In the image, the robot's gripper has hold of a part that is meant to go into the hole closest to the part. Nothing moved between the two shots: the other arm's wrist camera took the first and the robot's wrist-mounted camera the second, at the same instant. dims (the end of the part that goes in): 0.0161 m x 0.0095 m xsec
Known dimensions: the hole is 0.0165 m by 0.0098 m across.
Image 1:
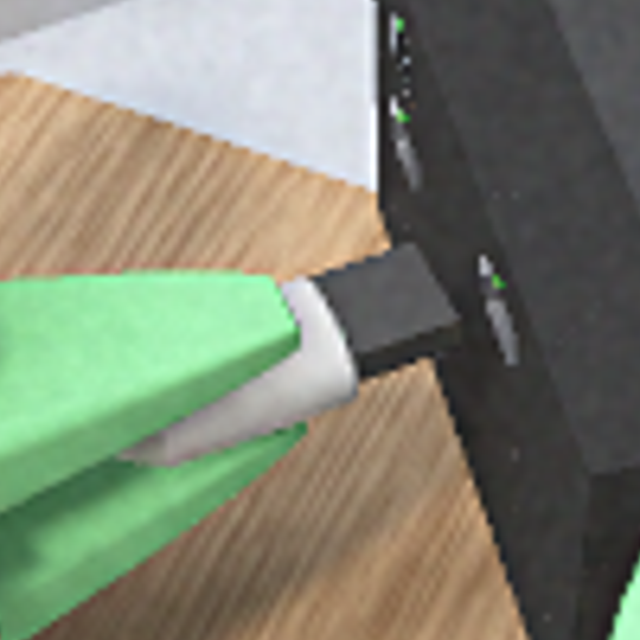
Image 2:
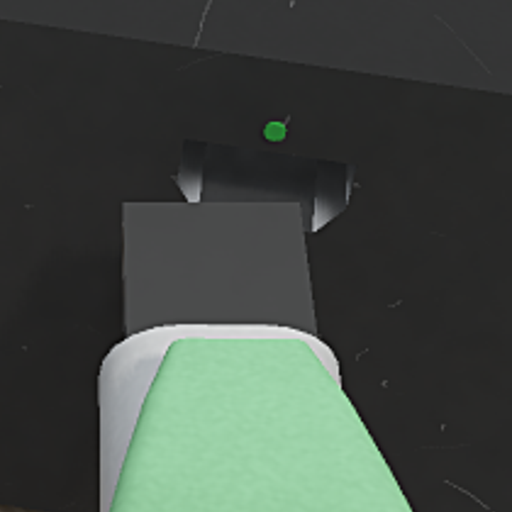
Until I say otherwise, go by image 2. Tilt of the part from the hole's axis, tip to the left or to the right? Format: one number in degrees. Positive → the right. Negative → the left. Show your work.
Tip at (208, 236)
10 mm back along its center line: (214, 316)
If it were straight, that would be at (198, 315)
The difference has a component of 15.9 px to the right
At about 11.24 px/mm, that's 15.9 / 11.24 = 1.4 mm
Its rear end leans asin(1.4 / 10) = 8° that way, so its tip points to the left
Answer: -8

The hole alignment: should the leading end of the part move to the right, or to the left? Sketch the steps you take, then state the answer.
Tip at (208, 236), hole at (262, 188)
Gap along the axis ≈ 7.6 mm
Pushed straight in, it lands at (215, 181)
Its miss has a component of 47.9 px to the left
Scale that way ≈ 10.41 px/mm
Offset = 47.9 / 10.41 = 4.6 mm
Answer: right
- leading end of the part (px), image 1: (438, 301)
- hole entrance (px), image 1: (498, 314)
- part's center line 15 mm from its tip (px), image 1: (341, 334)
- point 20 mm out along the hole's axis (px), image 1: (362, 345)
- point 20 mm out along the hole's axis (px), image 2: (247, 344)
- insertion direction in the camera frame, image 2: [0.15, -0.71, 0.69]
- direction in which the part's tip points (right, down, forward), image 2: [0.01, -0.72, 0.70]
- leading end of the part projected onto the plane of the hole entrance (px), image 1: (489, 289)
